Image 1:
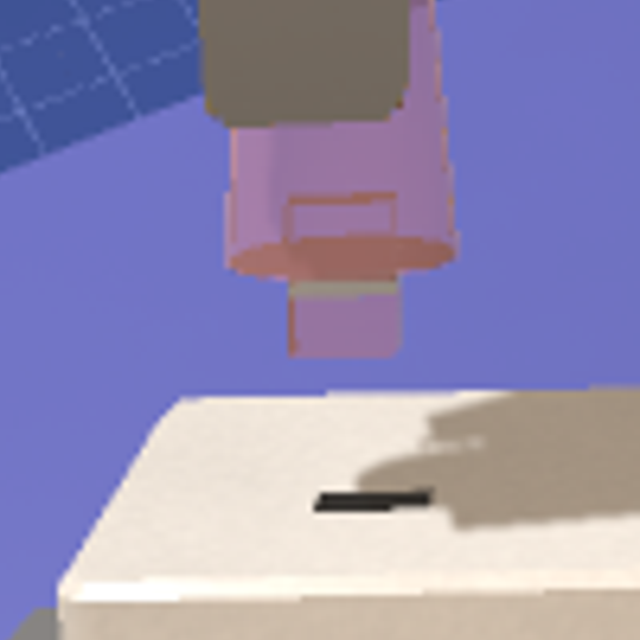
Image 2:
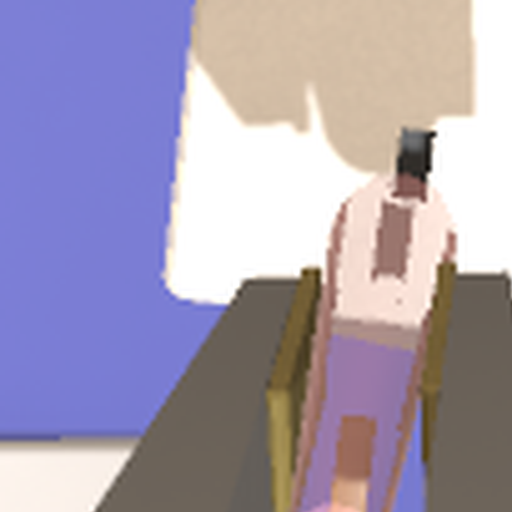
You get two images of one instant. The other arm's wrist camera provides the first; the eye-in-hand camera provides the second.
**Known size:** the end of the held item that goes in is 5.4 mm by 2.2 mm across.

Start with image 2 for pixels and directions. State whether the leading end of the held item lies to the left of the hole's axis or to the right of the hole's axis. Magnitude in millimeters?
0 mm
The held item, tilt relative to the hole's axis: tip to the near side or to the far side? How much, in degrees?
0.1° to the far side
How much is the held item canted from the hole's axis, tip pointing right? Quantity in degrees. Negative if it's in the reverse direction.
+0.3
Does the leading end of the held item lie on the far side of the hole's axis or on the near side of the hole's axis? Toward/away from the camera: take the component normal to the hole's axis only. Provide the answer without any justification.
Far side
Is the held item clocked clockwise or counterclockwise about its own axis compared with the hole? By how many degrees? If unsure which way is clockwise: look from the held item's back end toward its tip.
0.6° counterclockwise
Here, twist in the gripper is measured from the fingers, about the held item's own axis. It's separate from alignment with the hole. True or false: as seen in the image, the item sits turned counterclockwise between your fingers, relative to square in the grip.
False
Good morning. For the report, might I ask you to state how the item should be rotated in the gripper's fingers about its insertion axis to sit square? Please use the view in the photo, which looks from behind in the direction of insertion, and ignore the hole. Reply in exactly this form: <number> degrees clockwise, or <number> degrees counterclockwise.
8.7 degrees counterclockwise
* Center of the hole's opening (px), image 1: x=373, y=501
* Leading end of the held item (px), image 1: x=346, y=352
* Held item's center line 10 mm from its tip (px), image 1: x=339, y=157
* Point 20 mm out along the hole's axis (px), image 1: x=360, y=112
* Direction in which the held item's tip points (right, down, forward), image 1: [0.02, 0.99, 0.11]
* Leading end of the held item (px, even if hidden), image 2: x=398, y=219
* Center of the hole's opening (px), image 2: x=413, y=164
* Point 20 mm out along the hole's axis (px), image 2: x=393, y=281
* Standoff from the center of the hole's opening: 8 mm
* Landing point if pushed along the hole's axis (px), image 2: x=405, y=178
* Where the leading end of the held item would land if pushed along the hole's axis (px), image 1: x=351, y=498
